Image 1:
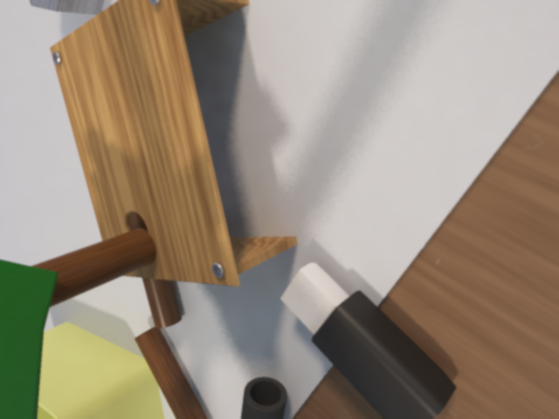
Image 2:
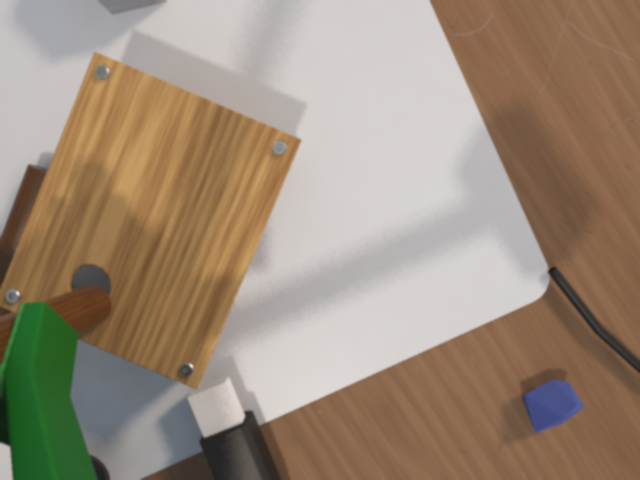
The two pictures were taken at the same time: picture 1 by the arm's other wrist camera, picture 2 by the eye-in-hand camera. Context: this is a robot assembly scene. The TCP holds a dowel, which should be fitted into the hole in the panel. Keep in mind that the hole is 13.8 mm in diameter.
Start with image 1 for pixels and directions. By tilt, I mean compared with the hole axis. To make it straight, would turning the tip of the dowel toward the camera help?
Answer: Yes
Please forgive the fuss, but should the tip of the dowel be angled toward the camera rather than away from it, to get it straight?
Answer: Yes
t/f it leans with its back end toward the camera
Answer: true
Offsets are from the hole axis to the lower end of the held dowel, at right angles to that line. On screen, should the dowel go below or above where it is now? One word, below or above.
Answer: above
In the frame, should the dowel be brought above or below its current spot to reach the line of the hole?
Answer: Above
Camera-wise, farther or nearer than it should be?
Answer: Nearer
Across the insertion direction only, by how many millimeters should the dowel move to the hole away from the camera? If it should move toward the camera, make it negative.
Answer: +2.2 mm
